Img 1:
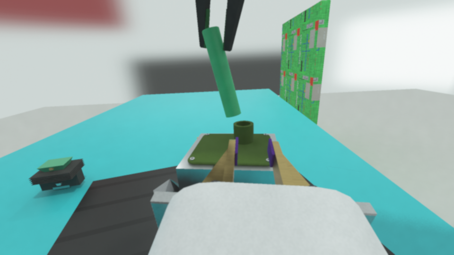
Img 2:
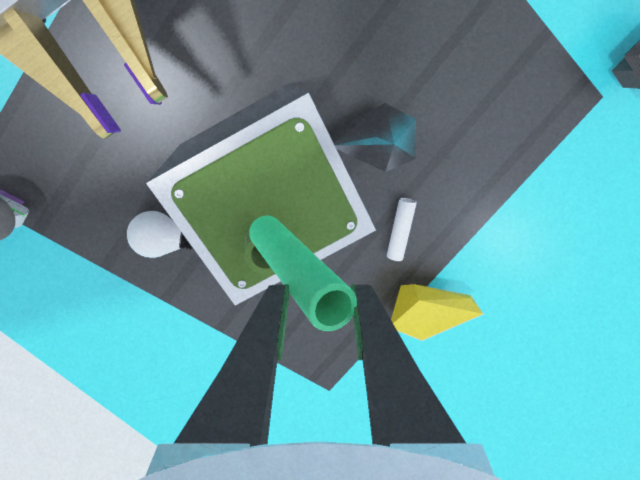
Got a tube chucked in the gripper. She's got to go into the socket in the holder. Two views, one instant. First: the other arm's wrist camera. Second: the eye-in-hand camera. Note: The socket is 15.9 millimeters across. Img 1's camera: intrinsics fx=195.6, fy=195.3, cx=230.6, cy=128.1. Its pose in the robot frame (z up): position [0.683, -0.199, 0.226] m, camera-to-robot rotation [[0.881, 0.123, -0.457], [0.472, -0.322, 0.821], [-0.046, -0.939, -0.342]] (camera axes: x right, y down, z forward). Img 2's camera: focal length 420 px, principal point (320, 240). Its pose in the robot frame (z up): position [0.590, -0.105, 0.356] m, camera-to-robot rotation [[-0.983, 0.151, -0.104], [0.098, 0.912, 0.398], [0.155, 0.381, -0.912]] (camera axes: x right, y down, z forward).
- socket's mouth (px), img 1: (243, 123)
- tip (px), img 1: (233, 114)
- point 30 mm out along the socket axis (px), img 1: (242, 96)
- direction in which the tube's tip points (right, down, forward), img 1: [0.26, 0.93, 0.27]
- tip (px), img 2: (265, 231)
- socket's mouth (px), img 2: (266, 254)
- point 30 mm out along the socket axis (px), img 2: (269, 282)
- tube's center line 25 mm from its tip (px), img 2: (281, 248)
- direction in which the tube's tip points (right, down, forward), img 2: [-0.36, -0.30, 0.88]
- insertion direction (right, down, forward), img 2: [-0.15, -0.38, 0.91]
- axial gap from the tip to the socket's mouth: 1.48 cm
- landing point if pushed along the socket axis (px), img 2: (264, 221)
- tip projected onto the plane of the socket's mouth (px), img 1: (234, 128)
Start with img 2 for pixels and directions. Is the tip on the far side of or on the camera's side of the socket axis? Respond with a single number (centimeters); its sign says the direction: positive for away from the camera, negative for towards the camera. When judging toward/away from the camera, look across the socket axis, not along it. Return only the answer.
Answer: -1.85
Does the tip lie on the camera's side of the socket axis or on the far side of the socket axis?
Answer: camera's side
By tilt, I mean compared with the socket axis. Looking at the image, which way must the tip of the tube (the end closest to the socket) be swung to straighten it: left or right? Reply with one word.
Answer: right
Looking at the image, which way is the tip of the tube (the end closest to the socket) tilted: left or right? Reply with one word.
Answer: left
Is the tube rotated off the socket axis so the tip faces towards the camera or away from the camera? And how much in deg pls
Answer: away, 3 degrees
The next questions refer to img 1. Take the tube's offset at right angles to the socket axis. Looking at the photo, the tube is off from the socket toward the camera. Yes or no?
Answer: Yes
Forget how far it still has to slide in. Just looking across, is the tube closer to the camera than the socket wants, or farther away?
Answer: closer
